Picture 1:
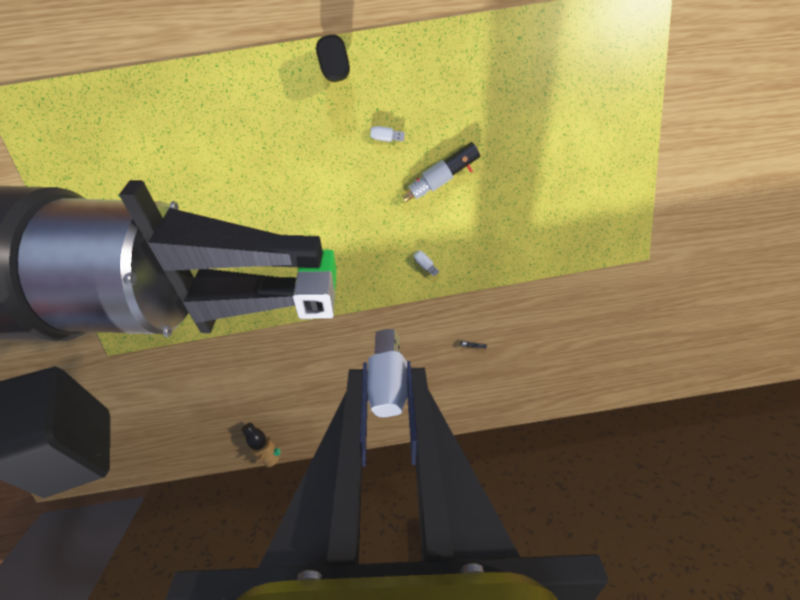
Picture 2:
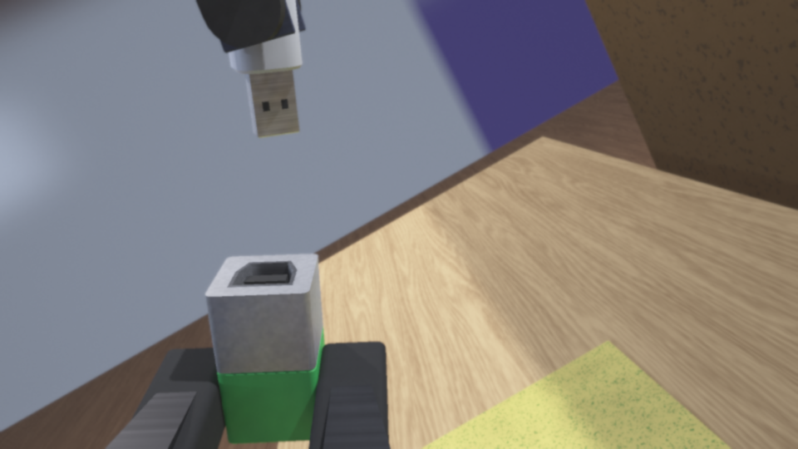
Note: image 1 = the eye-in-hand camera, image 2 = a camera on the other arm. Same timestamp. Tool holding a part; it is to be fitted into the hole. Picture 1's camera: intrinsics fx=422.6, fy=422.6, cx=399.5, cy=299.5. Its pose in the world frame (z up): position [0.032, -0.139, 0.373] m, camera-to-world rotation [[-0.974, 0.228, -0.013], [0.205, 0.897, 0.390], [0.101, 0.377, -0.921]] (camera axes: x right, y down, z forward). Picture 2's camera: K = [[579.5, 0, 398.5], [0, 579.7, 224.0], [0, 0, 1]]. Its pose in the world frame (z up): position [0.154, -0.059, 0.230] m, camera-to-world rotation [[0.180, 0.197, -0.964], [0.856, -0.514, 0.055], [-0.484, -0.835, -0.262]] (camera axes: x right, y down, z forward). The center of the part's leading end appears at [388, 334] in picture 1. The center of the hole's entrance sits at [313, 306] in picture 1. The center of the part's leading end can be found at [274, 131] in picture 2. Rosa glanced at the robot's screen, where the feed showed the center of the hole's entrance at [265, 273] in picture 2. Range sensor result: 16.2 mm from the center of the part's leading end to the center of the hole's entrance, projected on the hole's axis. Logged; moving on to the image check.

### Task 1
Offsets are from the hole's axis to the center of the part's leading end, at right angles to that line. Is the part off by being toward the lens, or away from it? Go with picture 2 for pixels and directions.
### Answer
Away from the lens, 30.2 mm.

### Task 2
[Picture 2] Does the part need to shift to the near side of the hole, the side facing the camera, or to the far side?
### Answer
near

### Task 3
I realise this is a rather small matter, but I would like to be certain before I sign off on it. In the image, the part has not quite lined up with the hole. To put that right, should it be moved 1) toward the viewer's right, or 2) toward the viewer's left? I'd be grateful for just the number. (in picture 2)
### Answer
2

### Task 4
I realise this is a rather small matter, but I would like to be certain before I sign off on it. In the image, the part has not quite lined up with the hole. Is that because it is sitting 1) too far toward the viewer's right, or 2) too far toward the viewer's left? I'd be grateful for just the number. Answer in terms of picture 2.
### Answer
1

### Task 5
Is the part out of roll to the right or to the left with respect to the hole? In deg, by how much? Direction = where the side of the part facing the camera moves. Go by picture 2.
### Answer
22.3 degrees right

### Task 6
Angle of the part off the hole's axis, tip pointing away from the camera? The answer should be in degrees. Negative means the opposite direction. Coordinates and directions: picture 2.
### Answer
1.8

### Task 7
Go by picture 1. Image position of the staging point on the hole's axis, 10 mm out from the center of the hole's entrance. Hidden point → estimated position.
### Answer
[311, 326]

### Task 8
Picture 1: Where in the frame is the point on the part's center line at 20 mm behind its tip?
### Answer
[387, 379]

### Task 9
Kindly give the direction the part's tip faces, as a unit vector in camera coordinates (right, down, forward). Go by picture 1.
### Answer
[0.00, -0.75, 0.66]

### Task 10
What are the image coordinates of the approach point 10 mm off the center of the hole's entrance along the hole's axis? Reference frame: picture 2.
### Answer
[258, 212]

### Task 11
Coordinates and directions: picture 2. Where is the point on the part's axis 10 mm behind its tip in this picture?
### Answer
[268, 79]

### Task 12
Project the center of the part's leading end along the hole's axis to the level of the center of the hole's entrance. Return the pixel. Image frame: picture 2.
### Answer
[282, 210]

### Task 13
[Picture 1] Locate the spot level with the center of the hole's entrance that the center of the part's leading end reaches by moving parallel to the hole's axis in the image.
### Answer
[387, 302]

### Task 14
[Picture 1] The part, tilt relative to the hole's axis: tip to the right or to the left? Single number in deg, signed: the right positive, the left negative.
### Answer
2.3

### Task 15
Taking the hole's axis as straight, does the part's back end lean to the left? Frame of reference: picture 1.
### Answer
Yes

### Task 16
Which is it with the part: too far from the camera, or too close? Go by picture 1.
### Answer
Too close to the camera, 5.2 mm.
